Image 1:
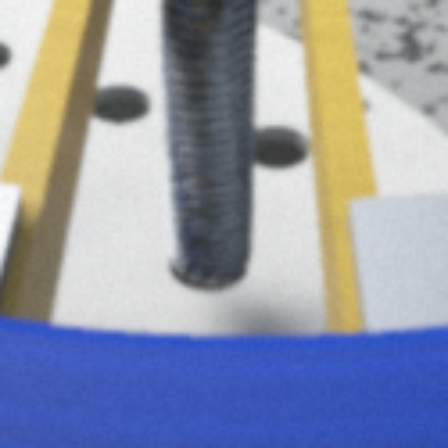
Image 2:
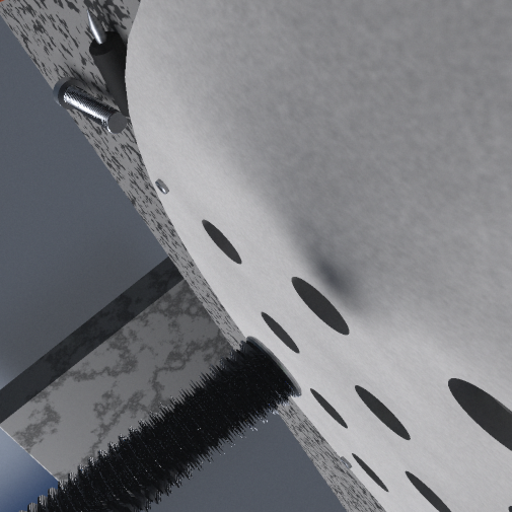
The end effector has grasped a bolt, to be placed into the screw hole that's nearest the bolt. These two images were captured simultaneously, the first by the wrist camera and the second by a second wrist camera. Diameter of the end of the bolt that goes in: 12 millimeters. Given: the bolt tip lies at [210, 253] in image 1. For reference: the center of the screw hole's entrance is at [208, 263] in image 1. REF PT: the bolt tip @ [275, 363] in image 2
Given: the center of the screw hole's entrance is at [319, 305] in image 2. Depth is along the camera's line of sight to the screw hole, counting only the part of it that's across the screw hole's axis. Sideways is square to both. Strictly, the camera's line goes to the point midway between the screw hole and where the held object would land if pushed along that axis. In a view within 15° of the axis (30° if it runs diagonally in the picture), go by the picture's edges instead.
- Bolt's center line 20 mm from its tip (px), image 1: [209, 167]
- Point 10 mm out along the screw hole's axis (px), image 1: [207, 226]
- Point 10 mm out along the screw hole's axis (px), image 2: [273, 341]
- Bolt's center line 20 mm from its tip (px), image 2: [175, 440]
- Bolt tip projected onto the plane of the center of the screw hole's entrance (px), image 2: [343, 311]
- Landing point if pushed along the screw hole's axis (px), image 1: [212, 302]

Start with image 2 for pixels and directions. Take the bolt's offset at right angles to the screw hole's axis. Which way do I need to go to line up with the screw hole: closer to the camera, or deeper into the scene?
Deeper into the scene.

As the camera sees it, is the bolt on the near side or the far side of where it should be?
the near side

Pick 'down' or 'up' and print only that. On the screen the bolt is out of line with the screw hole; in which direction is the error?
down

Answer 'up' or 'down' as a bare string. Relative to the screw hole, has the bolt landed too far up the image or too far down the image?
down

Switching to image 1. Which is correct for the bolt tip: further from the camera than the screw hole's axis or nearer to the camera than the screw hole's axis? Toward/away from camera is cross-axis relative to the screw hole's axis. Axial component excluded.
Nearer

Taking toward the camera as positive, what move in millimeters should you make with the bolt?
-8.5 mm

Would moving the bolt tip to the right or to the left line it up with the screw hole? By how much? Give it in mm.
0.4 mm left
